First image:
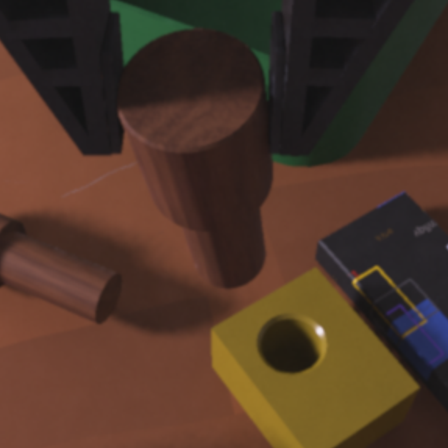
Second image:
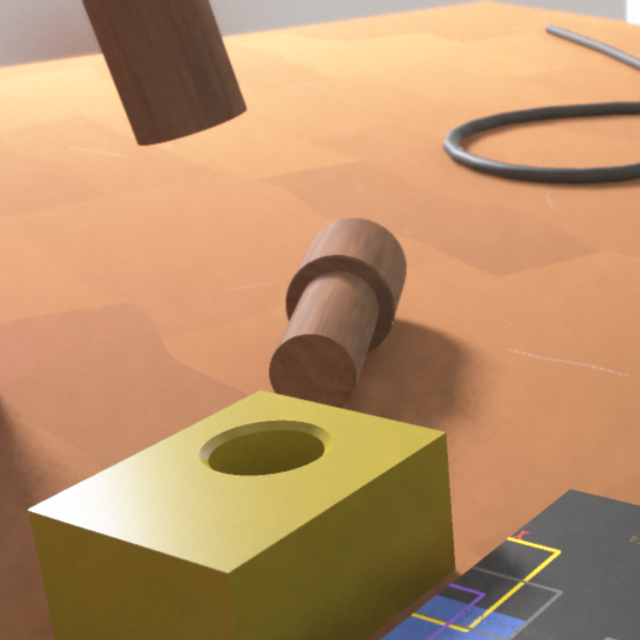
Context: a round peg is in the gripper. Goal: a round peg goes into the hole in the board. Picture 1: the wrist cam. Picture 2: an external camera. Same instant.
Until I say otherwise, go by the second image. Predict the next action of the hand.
Tilt the round peg's upper end 13° right and 4° toward the camera, pivoting on its bottom. Shift the round peg 4.3 mm right and 16.6 mm toward the camera. Then push it straight in.
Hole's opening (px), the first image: (291, 343)
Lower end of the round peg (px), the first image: (229, 254)
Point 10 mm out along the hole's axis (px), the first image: (294, 325)
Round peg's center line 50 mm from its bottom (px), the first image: (201, 138)
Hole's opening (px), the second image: (265, 446)
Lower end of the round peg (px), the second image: (192, 126)
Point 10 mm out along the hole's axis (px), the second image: (257, 382)
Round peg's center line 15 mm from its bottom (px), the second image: (153, 20)
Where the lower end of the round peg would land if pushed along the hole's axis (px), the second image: (231, 407)
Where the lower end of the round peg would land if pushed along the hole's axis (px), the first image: (228, 347)
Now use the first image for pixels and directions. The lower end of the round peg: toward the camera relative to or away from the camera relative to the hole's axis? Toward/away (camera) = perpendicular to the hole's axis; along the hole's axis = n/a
Toward
